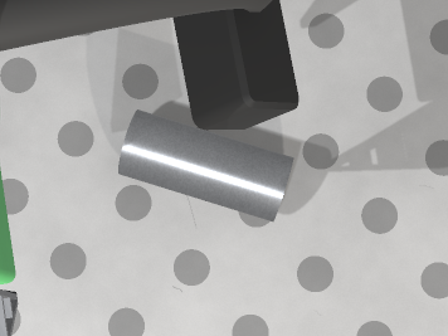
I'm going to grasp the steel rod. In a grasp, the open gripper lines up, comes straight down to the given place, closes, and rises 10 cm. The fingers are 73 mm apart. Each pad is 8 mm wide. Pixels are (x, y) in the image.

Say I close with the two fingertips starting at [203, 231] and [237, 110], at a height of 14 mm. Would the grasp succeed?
Yes
